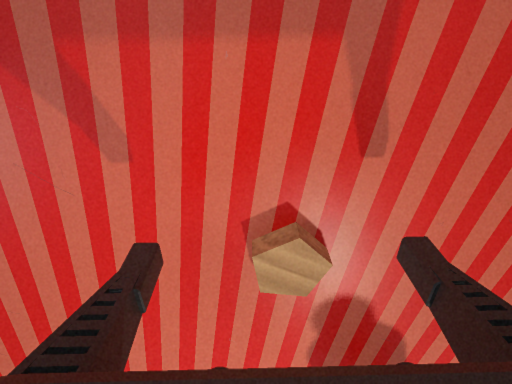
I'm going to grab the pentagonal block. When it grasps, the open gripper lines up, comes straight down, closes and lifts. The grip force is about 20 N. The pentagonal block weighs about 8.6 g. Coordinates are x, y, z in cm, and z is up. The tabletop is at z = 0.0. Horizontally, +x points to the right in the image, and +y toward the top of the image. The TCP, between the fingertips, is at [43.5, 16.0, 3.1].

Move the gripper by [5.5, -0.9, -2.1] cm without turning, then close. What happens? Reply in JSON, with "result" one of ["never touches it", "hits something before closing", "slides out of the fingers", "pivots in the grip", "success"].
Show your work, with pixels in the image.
Open fingertips: [290, 236] and [487, 232]
Their height above the table: 1.0 cm
Way in: a finger hits the pentagonal block at [271, 248].
Answer: {"result": "hits something before closing"}

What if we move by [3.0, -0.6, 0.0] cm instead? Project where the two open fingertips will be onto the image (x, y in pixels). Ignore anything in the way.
[238, 264] and [467, 258]

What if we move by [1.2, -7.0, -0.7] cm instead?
[209, 341] and [383, 337]

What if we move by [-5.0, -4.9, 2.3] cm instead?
[45, 382] and [274, 376]

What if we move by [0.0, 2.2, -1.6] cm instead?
[164, 185] and [393, 180]

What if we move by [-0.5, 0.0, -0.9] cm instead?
[155, 238] and [376, 233]

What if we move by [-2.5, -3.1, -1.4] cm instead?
[130, 282] and [321, 277]
